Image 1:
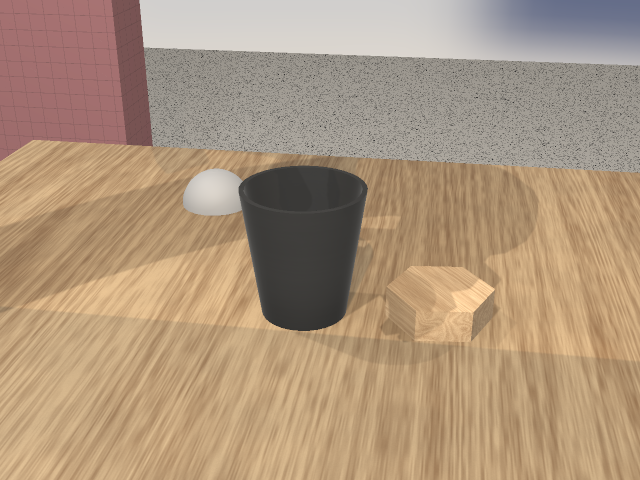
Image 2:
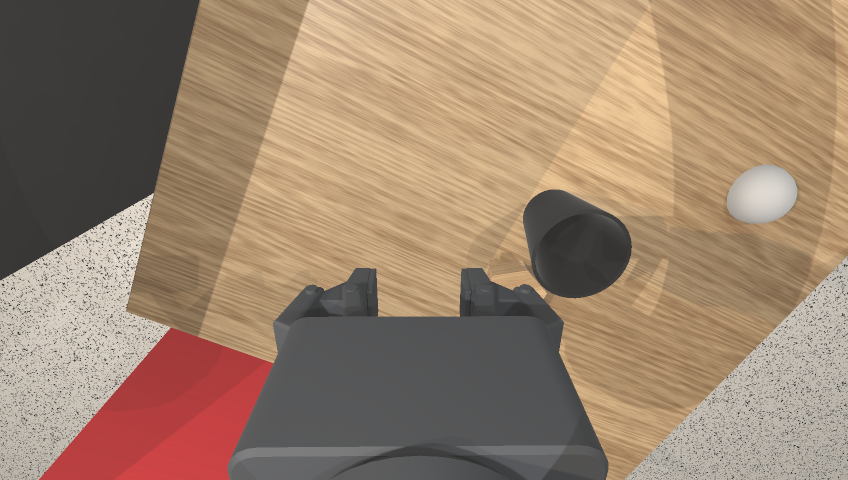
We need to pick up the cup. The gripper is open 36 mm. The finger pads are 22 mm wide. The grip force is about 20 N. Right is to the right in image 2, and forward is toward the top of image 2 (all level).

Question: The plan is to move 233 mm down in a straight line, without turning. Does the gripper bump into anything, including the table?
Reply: No
